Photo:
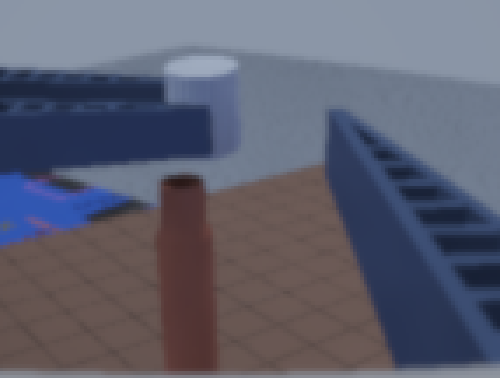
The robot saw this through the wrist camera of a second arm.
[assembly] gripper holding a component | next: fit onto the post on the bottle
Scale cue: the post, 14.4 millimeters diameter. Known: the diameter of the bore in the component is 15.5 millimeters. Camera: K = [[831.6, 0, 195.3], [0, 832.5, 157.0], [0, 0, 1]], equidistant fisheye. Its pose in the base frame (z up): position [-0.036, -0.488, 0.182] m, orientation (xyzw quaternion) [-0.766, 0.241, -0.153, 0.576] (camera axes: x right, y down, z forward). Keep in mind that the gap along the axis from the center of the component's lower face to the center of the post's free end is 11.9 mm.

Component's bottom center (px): [205, 145]
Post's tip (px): [181, 180]
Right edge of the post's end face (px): [205, 179]
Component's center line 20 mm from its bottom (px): [202, 82]
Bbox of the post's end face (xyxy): [158, 173, 204, 188]
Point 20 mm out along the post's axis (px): [178, 117]
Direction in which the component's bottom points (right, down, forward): [0.06, 0.91, 0.40]
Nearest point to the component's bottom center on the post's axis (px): [179, 143]
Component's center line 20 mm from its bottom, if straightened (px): [203, 79]
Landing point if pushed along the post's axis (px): [207, 183]
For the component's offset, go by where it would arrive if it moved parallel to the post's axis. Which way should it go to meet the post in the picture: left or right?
Left
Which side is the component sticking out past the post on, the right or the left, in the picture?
right
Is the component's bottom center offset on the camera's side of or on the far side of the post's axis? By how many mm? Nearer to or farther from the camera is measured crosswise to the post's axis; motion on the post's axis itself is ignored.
Can't tell exactly from this view: probably between 11 mm to the camera's side and 4 mm to the far side. A closer look or another angle would help.
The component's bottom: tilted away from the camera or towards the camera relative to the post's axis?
Away
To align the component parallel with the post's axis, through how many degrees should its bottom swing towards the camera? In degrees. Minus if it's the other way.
7
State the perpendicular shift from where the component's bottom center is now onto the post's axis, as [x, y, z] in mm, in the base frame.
[-4.8, 7.1, 0.0]
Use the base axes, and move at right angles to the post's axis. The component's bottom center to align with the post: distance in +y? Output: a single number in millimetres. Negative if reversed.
7
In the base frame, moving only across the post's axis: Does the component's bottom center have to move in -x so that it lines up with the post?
Yes
